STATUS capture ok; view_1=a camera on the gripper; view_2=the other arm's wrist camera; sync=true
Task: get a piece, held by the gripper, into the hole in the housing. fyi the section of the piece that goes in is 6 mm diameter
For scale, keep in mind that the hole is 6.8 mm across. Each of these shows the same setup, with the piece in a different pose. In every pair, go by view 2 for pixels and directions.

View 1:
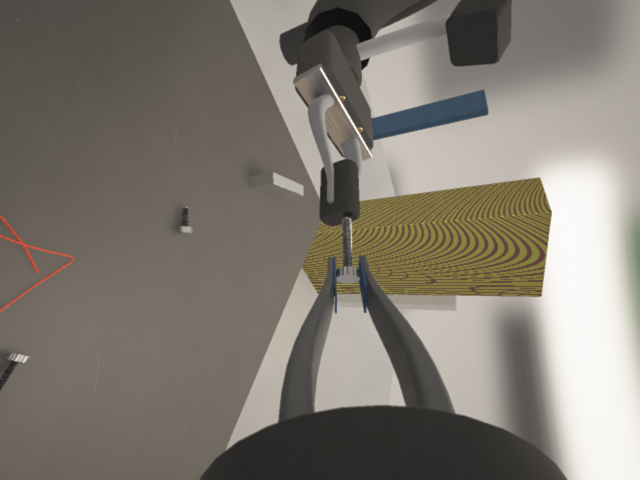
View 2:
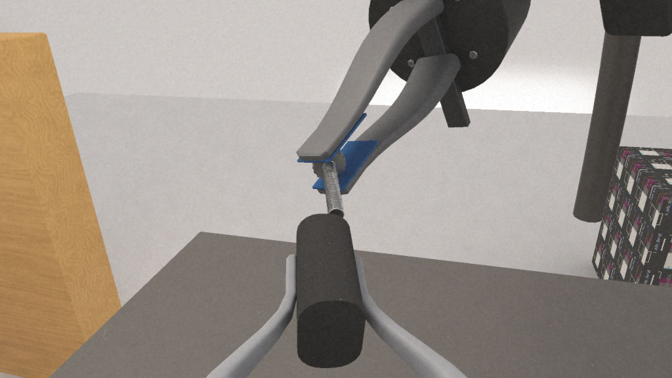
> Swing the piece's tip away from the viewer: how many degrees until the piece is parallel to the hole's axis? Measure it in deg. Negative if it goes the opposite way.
0
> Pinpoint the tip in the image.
(336, 215)
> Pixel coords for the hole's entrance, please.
(329, 226)
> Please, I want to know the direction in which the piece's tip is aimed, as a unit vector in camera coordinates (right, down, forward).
[0.09, 0.53, -0.84]

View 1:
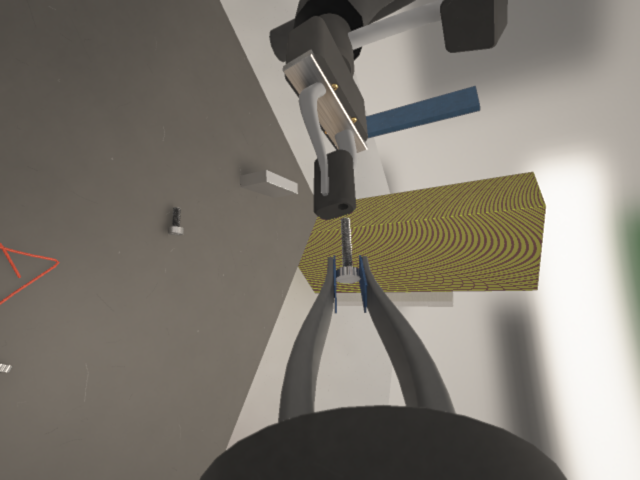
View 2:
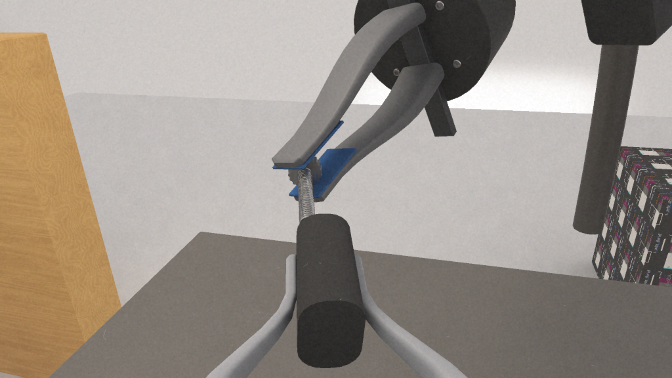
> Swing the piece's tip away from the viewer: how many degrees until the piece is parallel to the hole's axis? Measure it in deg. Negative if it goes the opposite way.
0
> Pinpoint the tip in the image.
(307, 223)
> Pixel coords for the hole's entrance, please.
(329, 226)
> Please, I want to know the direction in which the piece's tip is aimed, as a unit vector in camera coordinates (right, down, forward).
[0.08, 0.53, -0.85]

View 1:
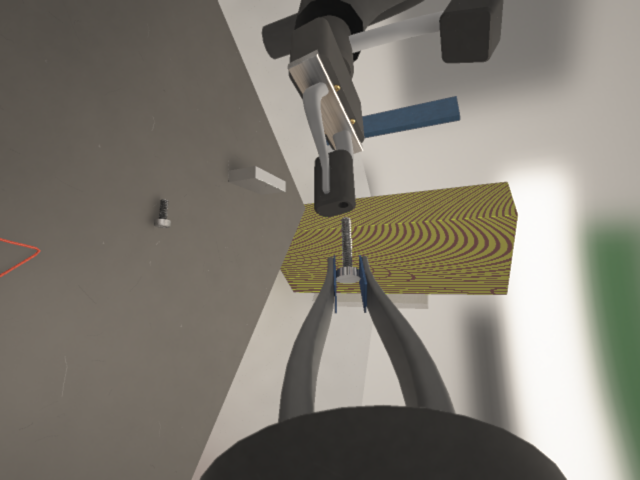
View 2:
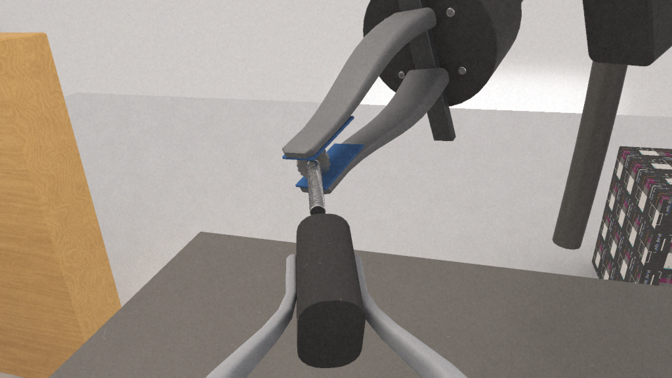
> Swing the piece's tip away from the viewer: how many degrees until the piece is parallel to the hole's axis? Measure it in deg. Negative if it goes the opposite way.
1
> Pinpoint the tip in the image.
(317, 212)
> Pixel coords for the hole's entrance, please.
(329, 226)
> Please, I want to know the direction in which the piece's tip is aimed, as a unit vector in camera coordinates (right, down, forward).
[0.09, 0.52, -0.85]

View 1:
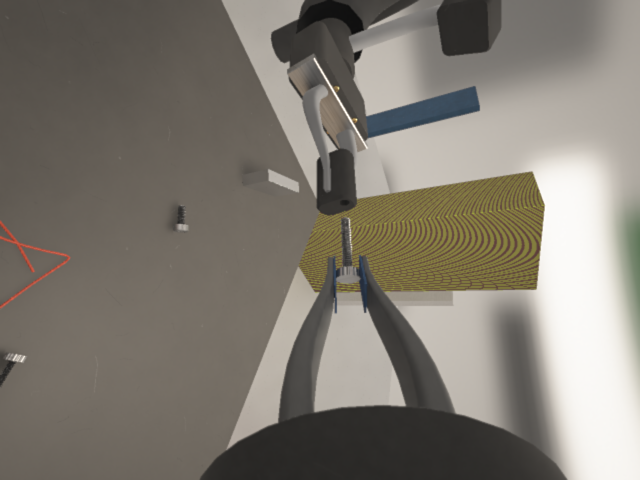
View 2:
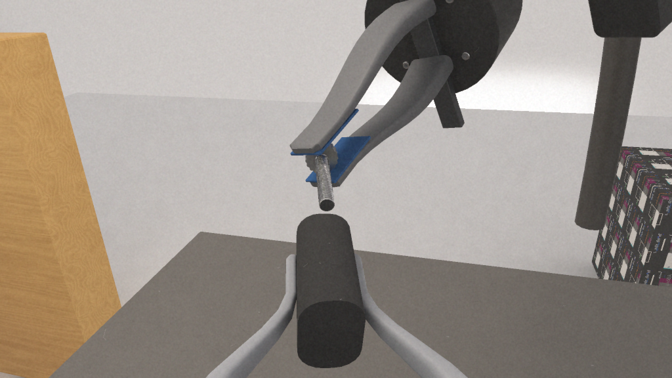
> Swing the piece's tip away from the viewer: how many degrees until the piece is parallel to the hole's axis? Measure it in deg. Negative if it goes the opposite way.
0
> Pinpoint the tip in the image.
(326, 205)
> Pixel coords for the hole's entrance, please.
(329, 226)
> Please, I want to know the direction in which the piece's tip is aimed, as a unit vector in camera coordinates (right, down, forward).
[0.08, 0.53, -0.85]
